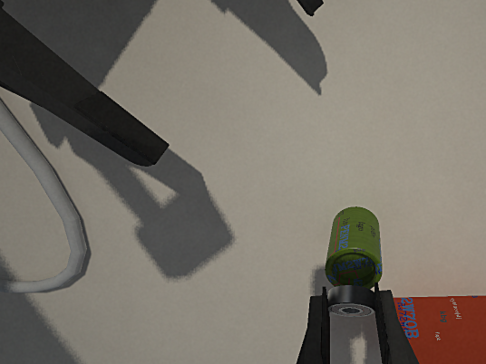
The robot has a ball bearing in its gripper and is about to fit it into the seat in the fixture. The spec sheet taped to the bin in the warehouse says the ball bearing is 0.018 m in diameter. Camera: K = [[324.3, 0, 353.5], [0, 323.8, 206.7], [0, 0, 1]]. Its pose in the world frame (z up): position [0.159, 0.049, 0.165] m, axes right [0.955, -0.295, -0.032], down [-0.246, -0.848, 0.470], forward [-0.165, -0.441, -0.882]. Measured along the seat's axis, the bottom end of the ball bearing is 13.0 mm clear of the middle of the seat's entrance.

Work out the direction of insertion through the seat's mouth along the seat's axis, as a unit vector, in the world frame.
[0.00, 0.00, -1.00]
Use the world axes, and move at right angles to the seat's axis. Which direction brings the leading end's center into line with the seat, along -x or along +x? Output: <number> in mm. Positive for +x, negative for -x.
0
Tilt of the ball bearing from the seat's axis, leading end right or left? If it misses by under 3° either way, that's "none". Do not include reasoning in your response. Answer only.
none
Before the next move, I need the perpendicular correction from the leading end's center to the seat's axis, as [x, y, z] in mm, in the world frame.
[0.2, 0.0, 0.0]
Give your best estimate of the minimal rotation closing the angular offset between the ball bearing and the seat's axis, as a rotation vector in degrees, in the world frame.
[-27, 10, 0]
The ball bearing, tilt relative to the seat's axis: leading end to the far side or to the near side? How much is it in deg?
28.6° to the near side
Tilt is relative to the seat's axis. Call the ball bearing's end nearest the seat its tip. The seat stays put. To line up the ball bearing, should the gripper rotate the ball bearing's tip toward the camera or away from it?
Rotate the tip 28.6° away from the camera.
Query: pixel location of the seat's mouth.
(353, 271)
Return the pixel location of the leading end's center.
(351, 293)
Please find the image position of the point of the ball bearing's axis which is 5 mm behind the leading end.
(351, 306)
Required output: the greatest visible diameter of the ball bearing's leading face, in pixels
46
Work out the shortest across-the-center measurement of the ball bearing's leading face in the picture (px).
15
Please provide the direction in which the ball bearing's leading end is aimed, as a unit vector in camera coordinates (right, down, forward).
[0.05, -0.83, 0.55]
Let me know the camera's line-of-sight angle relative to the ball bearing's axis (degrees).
71.6
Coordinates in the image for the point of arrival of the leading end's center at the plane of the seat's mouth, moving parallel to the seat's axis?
(352, 271)
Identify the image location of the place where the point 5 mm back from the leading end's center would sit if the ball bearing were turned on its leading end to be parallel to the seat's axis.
(351, 302)
